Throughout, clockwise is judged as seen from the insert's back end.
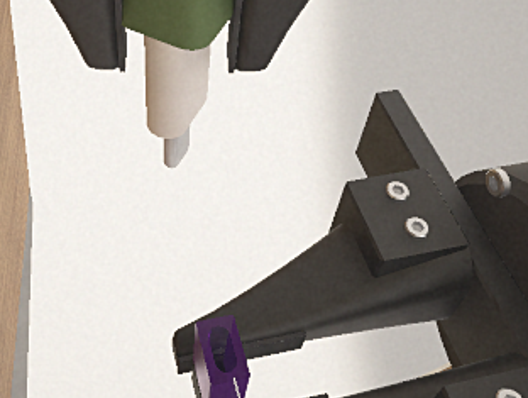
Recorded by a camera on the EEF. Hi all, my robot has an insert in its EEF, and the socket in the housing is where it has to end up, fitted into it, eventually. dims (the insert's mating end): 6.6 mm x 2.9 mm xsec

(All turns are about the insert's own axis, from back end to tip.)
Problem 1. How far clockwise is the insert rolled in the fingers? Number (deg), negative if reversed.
28
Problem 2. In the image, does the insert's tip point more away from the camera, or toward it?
Away
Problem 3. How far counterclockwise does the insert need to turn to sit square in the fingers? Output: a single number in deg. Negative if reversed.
28
